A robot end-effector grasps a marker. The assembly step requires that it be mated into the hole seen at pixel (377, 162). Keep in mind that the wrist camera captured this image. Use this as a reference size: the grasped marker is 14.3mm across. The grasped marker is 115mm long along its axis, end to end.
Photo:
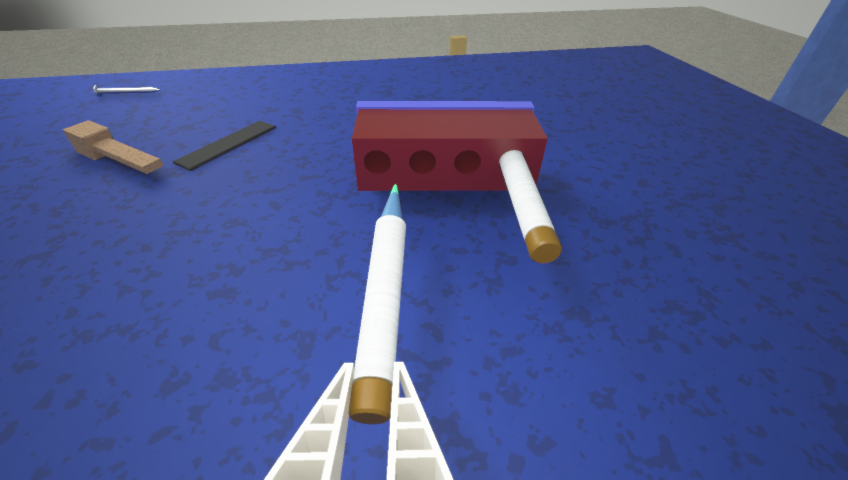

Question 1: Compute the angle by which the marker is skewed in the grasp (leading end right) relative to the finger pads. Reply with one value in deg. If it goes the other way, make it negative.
3
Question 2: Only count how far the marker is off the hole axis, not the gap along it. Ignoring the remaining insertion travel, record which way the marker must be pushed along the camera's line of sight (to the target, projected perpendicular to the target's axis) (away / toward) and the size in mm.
Away, 5.9 mm
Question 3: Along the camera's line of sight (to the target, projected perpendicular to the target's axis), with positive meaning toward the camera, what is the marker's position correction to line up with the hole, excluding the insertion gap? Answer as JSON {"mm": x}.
{"mm": -5.9}
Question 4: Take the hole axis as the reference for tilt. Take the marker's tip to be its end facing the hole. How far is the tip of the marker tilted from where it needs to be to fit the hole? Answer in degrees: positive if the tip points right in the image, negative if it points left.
+2°
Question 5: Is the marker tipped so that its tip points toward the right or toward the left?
Its tip points toward the right.
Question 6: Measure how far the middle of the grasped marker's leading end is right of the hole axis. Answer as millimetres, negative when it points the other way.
11.0
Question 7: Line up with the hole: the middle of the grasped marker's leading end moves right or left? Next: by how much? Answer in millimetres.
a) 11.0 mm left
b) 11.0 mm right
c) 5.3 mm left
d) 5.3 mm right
a
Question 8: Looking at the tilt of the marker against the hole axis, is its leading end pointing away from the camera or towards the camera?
Towards
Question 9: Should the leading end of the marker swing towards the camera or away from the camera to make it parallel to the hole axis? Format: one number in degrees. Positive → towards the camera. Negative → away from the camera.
-8
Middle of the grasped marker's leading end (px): (395, 185)
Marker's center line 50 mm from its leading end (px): (386, 261)
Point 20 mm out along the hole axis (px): (375, 181)
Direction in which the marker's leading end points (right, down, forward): [0.03, -0.75, 0.66]
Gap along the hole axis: 31.0 mm
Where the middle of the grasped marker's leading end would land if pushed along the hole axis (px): (397, 155)
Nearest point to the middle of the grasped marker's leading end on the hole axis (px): (373, 192)
